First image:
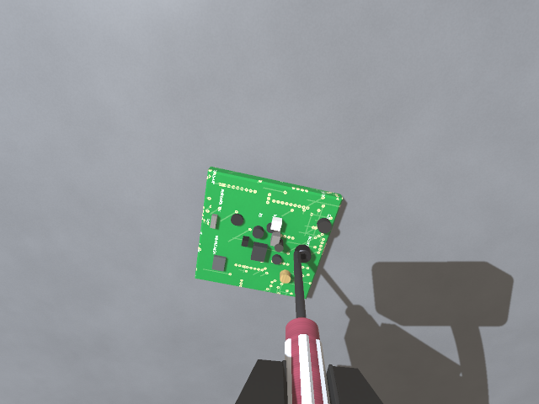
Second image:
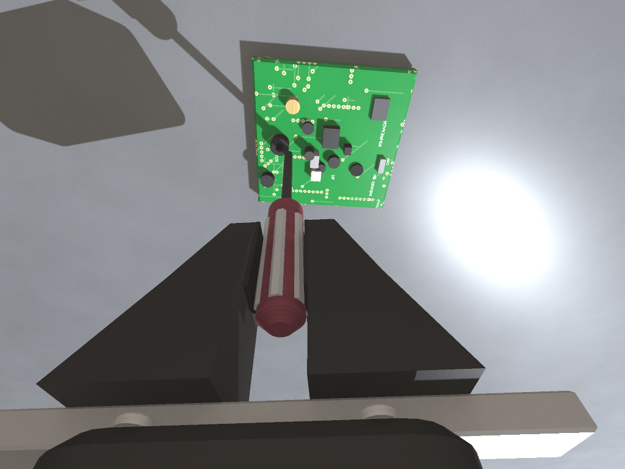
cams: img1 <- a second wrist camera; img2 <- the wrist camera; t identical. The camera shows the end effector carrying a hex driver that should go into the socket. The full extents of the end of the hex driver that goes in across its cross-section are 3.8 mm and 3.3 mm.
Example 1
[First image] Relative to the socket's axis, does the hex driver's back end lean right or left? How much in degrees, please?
1.5° left

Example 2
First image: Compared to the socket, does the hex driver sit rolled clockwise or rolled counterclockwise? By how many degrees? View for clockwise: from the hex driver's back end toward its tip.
Can't tell exactly from this view: probably between 15.0° clockwise and 14.0° counterclockwise. A closer look or another angle would help.

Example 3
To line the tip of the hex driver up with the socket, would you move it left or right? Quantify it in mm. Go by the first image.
3.1 mm right

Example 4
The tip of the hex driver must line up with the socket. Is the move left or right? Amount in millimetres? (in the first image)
3.1 mm right

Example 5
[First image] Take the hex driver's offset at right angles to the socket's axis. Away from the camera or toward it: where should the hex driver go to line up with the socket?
Away from it

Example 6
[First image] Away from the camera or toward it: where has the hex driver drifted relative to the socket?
Toward it
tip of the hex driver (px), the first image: (296, 253)
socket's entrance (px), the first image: (303, 257)
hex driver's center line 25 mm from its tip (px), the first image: (299, 287)
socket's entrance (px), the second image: (279, 147)
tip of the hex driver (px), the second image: (288, 154)
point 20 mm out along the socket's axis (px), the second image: (276, 167)
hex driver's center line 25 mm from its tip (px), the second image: (287, 181)
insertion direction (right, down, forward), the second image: [-0.01, -0.63, 0.78]
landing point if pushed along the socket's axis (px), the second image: (288, 152)
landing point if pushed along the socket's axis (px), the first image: (296, 251)
